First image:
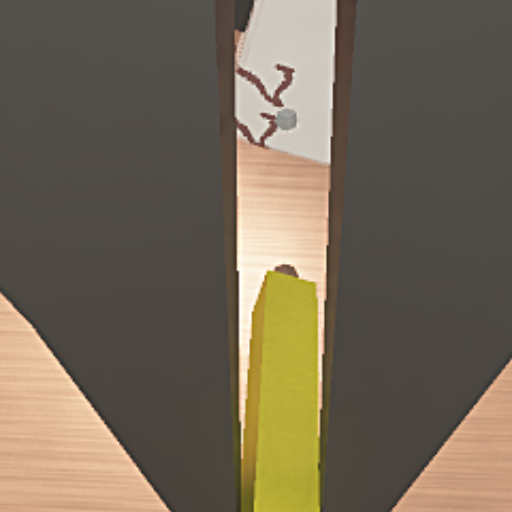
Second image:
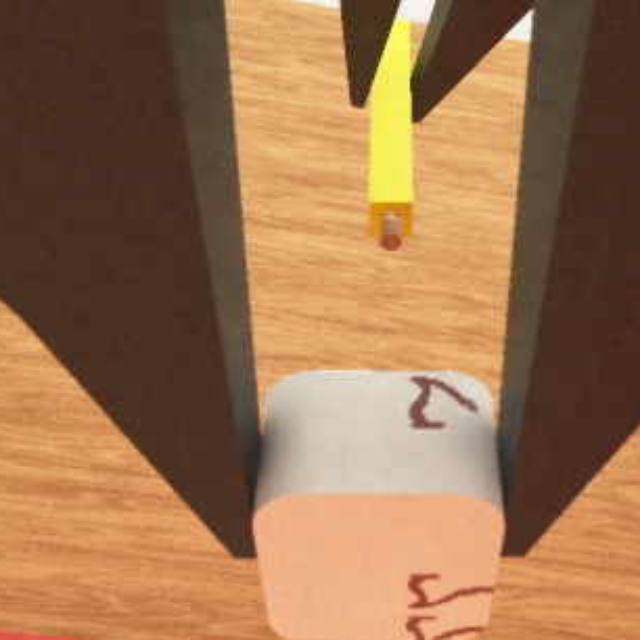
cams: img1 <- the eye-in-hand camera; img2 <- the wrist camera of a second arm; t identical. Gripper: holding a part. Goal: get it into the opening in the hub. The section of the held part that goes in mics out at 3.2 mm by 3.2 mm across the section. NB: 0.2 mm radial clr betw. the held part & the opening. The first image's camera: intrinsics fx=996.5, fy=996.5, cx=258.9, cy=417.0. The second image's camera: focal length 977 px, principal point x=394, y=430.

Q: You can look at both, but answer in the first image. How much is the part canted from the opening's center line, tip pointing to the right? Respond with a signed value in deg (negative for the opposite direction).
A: 0
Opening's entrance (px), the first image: x=286, y=120
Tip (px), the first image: x=284, y=274
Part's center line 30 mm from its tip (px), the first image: x=280, y=429
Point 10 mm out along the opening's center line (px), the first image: x=286, y=147
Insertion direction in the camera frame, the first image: [0.03, -0.66, 0.75]
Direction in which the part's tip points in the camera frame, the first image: [0.04, -0.66, 0.75]
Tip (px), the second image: x=390, y=242
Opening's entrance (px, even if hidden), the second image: x=393, y=494
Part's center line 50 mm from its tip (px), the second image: x=391, y=63
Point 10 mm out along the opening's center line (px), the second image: x=393, y=428
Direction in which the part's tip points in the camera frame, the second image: [0.00, 0.77, -0.64]
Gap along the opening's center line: 4.57 cm
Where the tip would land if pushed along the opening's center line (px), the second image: x=393, y=494
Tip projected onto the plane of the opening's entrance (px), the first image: x=287, y=120
